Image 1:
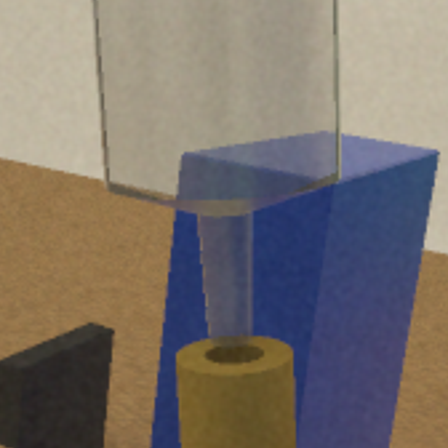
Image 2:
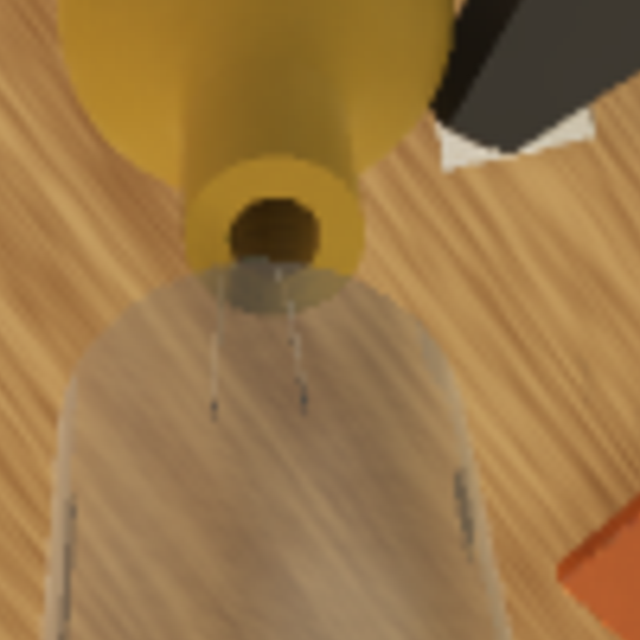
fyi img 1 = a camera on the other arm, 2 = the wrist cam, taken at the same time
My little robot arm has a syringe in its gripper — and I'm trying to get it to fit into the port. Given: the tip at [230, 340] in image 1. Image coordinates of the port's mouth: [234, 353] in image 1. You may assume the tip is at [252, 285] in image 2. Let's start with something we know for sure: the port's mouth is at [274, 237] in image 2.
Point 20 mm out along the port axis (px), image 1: [224, 140]
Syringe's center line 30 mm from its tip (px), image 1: [216, 24]
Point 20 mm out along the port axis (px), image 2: [291, 431]
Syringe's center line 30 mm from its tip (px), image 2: [273, 611]
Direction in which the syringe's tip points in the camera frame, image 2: [-0.03, -0.38, 0.93]
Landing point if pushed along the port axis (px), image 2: [252, 284]
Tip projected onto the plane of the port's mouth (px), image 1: [230, 342]
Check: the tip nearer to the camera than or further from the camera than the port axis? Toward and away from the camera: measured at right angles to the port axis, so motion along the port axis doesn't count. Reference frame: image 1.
Further
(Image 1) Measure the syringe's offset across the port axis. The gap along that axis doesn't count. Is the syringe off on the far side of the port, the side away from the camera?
Yes
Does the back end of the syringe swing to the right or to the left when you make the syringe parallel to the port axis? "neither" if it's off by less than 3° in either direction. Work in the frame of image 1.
neither
